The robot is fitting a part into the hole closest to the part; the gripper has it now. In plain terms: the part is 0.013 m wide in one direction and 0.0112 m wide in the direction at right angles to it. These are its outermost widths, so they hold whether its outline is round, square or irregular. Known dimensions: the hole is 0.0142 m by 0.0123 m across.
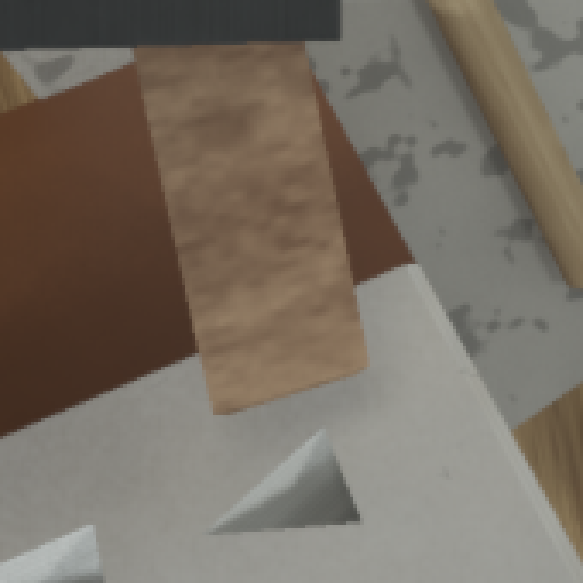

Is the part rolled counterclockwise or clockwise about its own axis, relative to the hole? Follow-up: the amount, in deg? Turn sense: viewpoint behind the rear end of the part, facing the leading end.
counterclockwise, 37.0 degrees
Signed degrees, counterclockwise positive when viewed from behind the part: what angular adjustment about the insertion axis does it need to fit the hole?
-37.0
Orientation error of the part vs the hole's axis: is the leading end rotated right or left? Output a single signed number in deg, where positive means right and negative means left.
-10.1
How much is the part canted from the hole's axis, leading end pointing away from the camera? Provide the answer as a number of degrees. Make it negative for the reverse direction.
-11.3
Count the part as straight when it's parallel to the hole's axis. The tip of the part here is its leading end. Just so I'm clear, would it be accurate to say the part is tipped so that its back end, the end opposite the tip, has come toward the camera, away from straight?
No
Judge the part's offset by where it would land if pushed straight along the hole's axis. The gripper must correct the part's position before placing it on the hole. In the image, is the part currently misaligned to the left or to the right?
To the right
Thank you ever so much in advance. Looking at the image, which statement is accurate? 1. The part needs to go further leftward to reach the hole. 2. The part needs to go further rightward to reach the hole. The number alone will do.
1
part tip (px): (281, 382)
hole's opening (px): (295, 493)
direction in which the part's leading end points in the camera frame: [0.17, 0.96, 0.21]
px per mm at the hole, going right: 12.5
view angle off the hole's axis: 54.4 degrees
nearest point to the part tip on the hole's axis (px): (257, 404)
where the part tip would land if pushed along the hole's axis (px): (319, 472)
